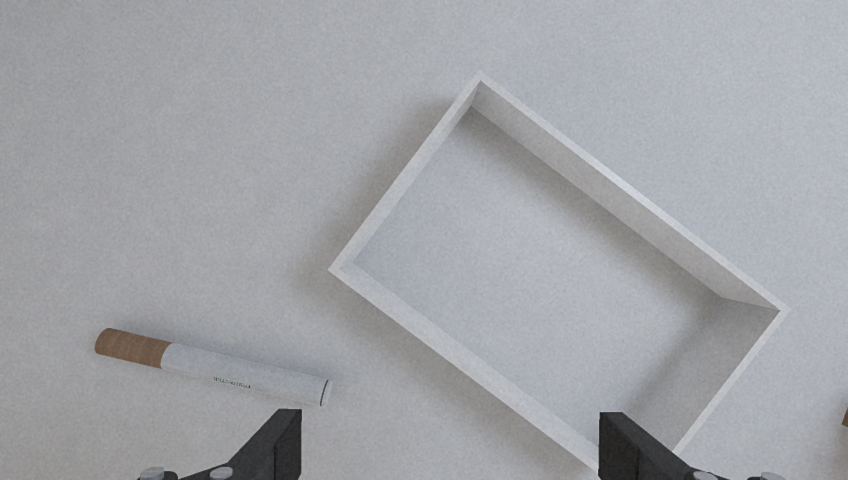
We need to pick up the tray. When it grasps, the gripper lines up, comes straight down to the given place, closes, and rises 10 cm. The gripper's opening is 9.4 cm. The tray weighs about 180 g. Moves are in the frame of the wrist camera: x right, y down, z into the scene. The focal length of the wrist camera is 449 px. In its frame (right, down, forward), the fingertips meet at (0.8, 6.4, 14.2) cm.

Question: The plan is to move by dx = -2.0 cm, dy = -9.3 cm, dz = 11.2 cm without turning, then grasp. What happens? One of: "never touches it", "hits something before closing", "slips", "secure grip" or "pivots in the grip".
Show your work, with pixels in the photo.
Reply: Open fingertips: (319, 187) and (485, 189)
Their height above the table: 2.7 cm
Way in: clear.
The fingers overlap it by 2.2 cm from their tips.
Width at the pads: 1.9 cm
Once gripped, the pads press on it head-on.
Weight: about 180 g
Center of mass: (543, 282), 10.1 cm horizontally from the middle of where it's gripped
The pads can hold that.
Answer: secure grip

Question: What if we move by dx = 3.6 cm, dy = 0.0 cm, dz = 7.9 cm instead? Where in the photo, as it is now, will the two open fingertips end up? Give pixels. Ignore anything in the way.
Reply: (418, 369) and (608, 371)

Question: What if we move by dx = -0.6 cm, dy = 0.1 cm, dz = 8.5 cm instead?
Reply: (336, 367) and (521, 369)

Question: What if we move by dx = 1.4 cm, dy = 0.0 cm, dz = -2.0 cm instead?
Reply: (332, 474) and (678, 477)

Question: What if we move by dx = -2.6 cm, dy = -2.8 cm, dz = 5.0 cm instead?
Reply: (273, 322) and (493, 325)
